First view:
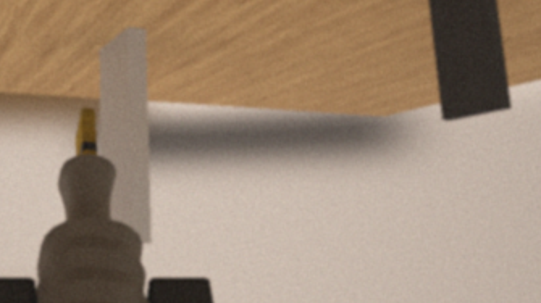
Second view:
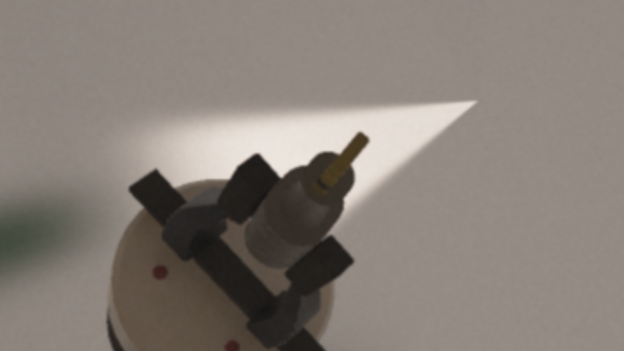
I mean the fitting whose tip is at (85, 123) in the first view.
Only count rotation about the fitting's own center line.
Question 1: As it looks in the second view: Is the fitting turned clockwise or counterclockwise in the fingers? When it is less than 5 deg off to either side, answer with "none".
counterclockwise
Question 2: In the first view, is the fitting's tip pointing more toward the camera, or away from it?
away
